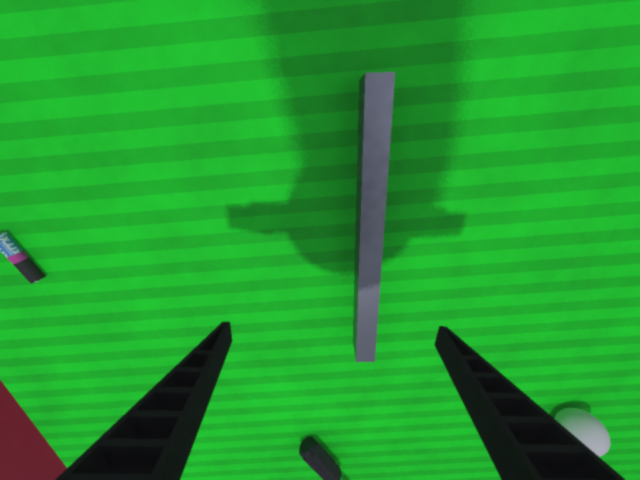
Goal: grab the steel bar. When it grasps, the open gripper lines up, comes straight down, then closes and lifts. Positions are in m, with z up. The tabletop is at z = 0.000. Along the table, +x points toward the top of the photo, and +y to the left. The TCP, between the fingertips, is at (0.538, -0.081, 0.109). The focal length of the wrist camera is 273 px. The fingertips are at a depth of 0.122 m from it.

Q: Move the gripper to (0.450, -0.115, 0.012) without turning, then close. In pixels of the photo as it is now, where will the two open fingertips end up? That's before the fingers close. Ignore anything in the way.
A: (313, 333) and (415, 335)

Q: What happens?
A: It swings in the fingers, since they grip too far from its center of mass.
